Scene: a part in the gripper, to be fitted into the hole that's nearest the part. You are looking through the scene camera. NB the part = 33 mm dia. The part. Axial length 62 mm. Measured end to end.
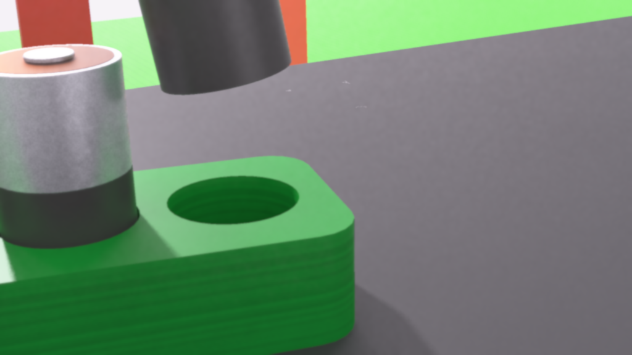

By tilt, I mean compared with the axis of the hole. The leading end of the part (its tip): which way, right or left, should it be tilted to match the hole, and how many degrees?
Left, 9.7°
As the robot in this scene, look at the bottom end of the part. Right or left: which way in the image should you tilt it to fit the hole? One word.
left
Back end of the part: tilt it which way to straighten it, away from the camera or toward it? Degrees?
Toward the camera, 1.5°
